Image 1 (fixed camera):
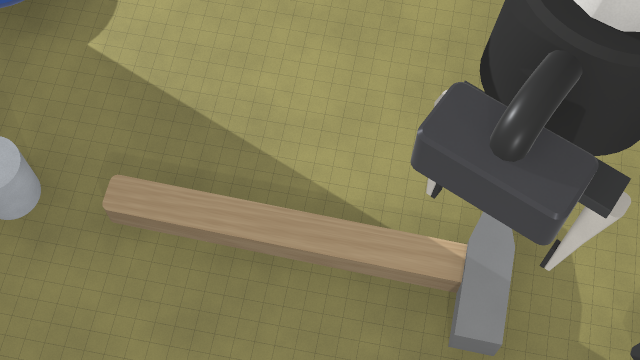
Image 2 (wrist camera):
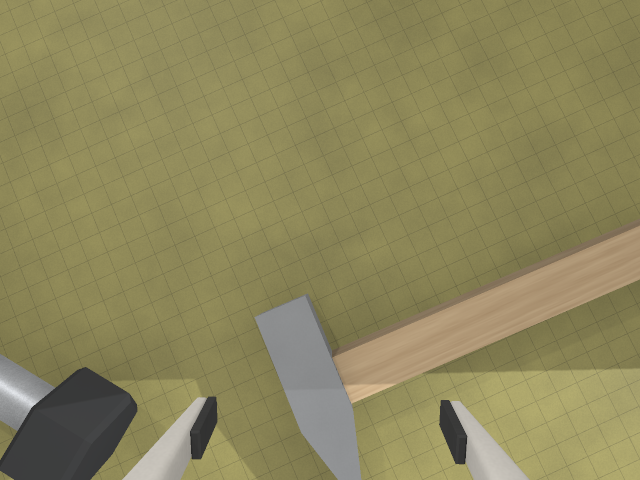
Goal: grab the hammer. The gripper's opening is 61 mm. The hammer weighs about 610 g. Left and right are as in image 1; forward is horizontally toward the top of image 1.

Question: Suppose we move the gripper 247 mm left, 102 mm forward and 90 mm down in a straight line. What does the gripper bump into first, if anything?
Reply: Nothing
